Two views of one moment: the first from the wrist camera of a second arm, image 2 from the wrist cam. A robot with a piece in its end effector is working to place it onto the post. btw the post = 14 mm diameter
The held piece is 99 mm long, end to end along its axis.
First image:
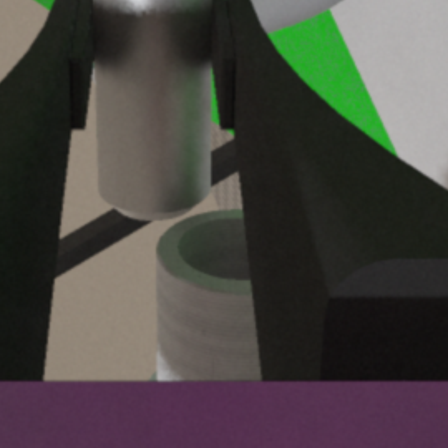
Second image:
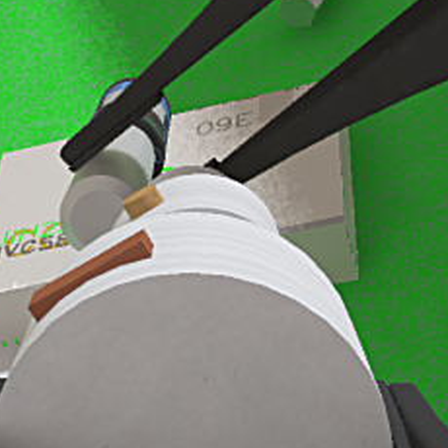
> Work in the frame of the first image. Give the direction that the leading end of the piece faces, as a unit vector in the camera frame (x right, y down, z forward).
[-0.01, -0.95, -0.30]
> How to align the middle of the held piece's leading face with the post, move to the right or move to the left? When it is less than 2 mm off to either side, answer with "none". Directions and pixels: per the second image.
left
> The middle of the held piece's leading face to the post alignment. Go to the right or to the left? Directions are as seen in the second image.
left
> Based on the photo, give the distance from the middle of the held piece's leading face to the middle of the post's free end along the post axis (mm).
0.1
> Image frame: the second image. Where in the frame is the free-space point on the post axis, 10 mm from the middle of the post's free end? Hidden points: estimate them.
(96, 234)
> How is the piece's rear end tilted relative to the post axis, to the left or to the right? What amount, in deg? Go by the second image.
0.0°
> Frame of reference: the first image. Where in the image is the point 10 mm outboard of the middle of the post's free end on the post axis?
(155, 272)
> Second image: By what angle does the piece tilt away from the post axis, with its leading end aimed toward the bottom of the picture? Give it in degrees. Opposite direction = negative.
0.0
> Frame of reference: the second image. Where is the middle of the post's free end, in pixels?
(100, 220)
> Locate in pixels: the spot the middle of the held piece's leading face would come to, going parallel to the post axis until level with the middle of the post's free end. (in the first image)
(240, 246)
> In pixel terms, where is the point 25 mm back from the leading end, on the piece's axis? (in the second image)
(192, 262)
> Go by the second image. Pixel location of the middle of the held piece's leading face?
(192, 224)
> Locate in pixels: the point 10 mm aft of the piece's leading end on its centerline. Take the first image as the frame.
(238, 323)
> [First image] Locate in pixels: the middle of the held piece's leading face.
(240, 247)
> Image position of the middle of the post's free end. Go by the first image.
(154, 201)
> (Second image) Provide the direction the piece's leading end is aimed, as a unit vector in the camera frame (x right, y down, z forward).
[-0.02, -0.37, 0.93]
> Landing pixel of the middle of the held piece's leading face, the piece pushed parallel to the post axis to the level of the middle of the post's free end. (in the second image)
(192, 224)
